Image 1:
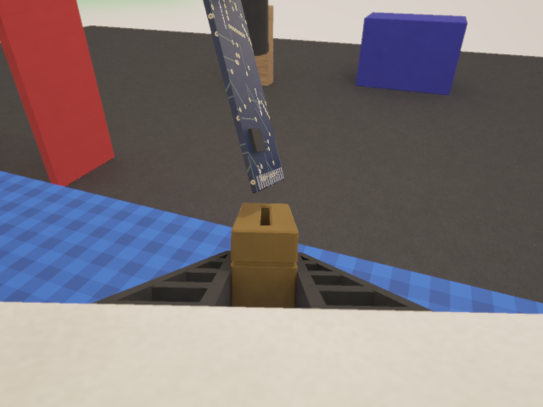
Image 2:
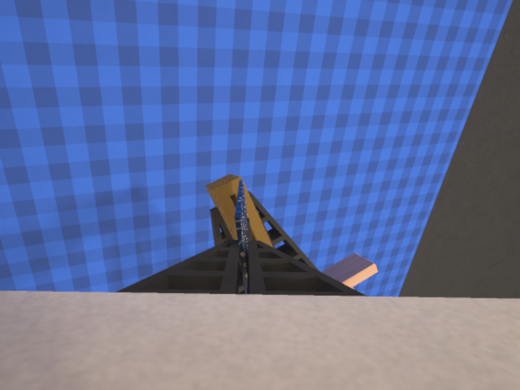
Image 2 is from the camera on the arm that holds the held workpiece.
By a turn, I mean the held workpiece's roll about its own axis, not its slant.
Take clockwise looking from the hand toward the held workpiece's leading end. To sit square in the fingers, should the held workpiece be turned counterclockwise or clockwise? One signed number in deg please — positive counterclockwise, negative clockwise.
-8
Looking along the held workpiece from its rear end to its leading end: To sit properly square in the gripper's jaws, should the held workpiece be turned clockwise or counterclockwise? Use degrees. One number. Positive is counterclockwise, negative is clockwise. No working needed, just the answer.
-8
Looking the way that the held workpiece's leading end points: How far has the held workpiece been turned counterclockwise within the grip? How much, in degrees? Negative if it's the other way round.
8
